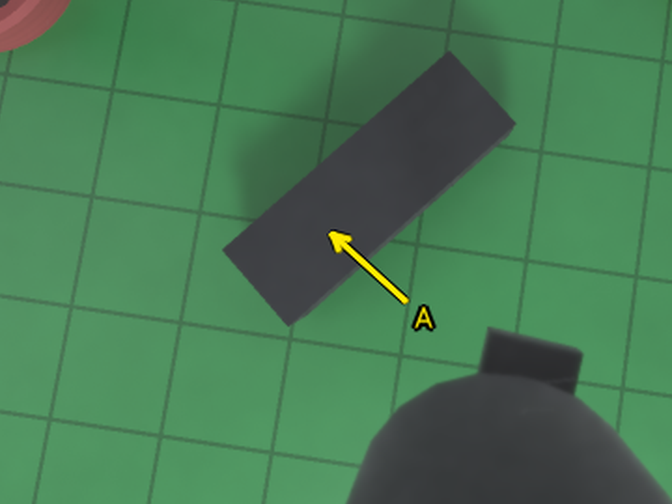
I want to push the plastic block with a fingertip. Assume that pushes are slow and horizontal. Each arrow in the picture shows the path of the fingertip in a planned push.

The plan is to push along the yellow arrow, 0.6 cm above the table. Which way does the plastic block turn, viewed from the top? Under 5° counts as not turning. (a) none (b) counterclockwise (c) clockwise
c
